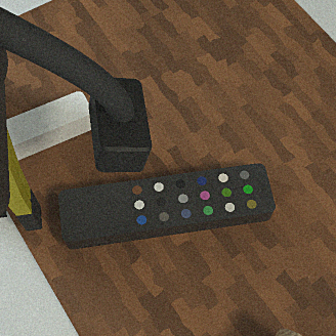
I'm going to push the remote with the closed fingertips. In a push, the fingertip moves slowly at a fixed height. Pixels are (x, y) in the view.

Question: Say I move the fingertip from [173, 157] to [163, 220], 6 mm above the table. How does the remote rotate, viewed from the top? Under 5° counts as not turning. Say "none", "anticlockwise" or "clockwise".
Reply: none
